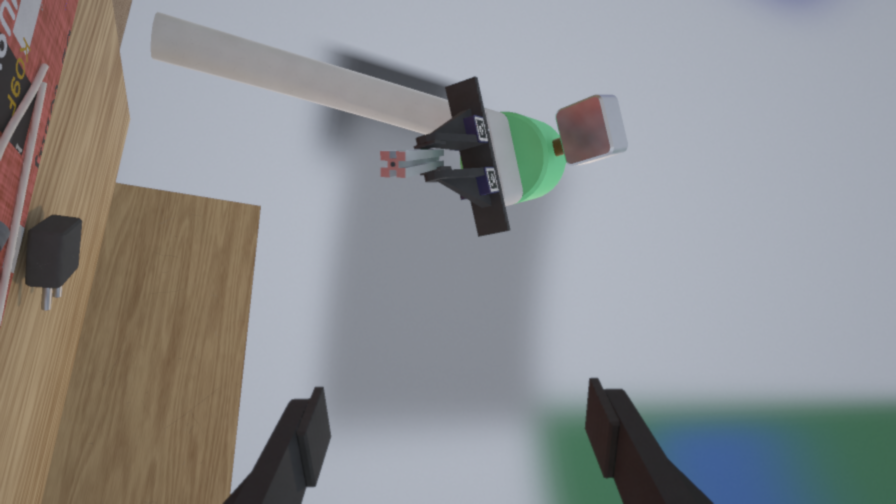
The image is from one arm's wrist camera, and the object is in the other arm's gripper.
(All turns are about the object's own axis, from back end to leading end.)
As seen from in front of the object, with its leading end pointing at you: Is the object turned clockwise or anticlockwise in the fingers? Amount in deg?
clockwise, 15°

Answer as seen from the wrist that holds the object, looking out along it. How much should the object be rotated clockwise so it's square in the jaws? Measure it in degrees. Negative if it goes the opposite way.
15
